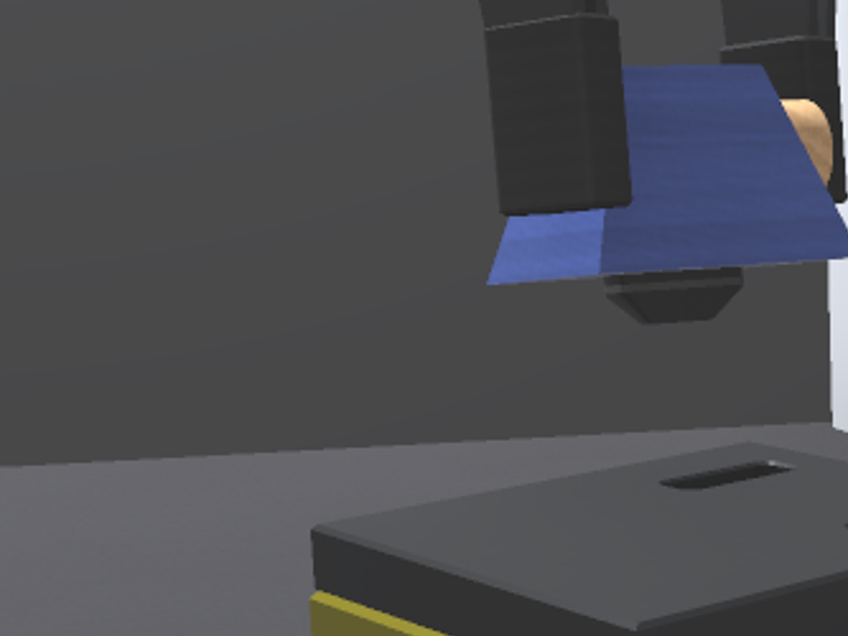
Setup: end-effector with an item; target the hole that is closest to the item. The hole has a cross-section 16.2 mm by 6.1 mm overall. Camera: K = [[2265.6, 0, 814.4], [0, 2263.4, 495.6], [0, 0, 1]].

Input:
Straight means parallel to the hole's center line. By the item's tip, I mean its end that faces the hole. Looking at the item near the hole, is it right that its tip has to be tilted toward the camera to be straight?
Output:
No
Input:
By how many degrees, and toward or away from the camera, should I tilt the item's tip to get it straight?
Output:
7.5 degrees, away from the camera.
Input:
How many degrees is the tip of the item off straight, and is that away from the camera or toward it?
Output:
7.5°, toward the camera
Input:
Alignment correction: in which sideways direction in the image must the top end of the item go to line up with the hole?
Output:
Right
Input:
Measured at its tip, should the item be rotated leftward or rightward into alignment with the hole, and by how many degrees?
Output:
Leftward, 2.5°
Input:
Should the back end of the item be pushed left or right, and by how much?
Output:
Right, 2.5°
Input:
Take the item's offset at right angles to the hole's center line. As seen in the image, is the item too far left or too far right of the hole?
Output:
Too far left
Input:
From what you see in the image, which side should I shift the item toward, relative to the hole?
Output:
The right
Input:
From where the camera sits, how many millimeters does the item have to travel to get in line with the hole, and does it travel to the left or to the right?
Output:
5.2 mm, to the right
